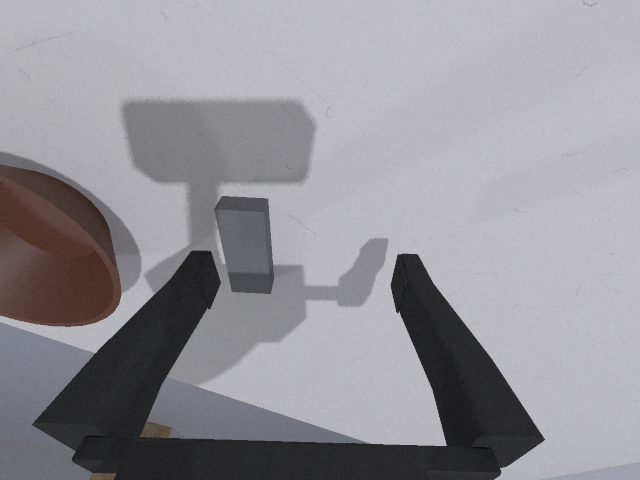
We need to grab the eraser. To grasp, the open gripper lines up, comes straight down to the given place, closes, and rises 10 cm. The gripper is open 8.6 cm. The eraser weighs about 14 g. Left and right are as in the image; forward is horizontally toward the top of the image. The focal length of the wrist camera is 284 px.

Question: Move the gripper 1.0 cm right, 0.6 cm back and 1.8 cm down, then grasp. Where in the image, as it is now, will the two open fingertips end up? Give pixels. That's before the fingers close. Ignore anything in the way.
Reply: [247, 251] and [404, 254]

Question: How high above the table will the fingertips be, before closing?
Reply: 0.8 cm

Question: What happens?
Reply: A finger hits the eraser on the way in.
